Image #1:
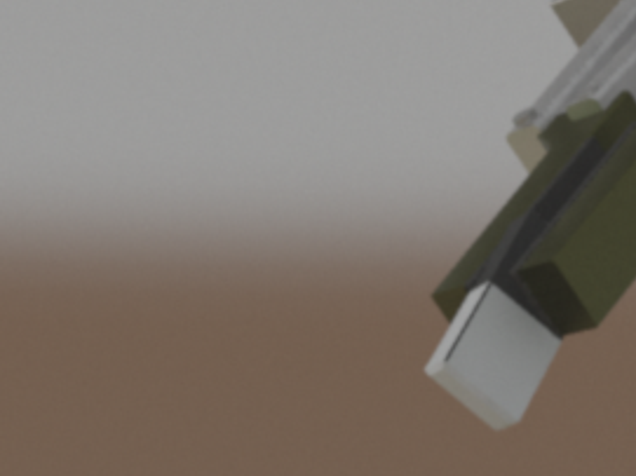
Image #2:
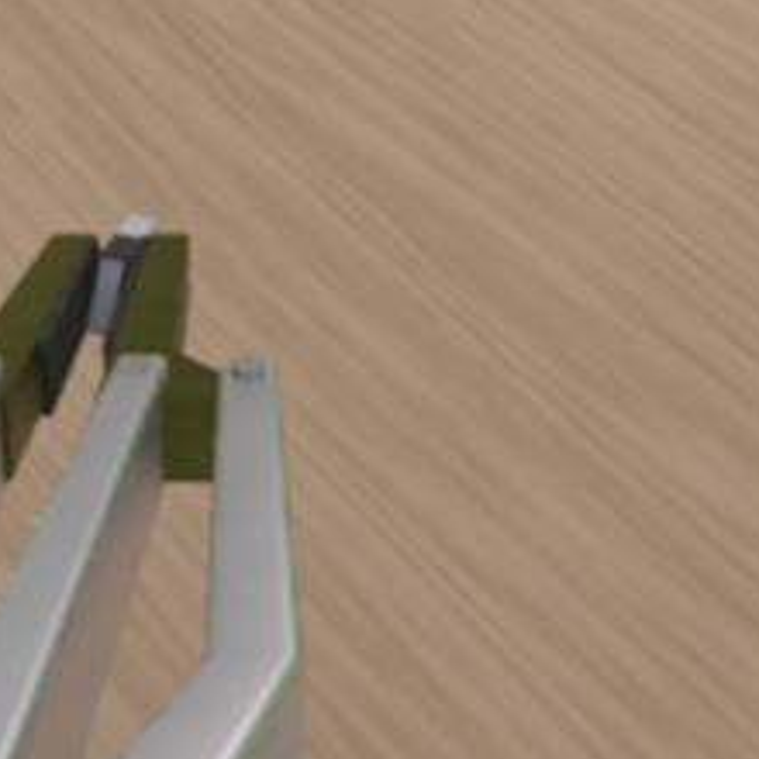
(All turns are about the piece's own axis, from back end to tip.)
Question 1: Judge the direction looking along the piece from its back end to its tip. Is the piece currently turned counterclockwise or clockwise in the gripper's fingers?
clockwise
